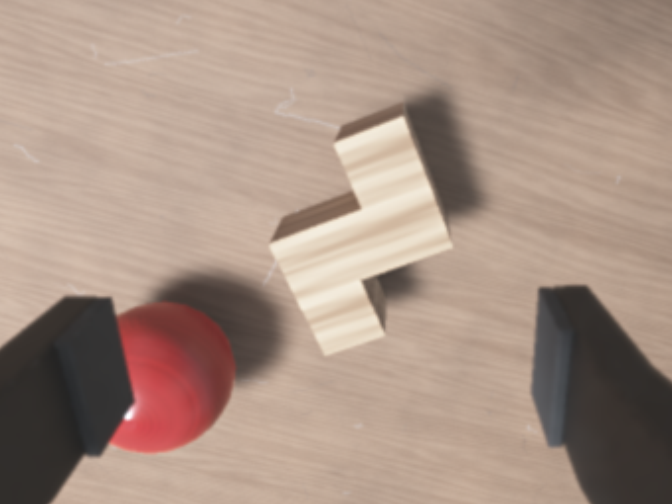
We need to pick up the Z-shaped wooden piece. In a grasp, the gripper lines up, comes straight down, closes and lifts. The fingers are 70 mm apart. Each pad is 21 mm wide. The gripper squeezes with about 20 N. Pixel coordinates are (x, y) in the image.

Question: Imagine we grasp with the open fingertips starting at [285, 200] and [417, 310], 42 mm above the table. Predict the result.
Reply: The fingers miss it, and close on air.
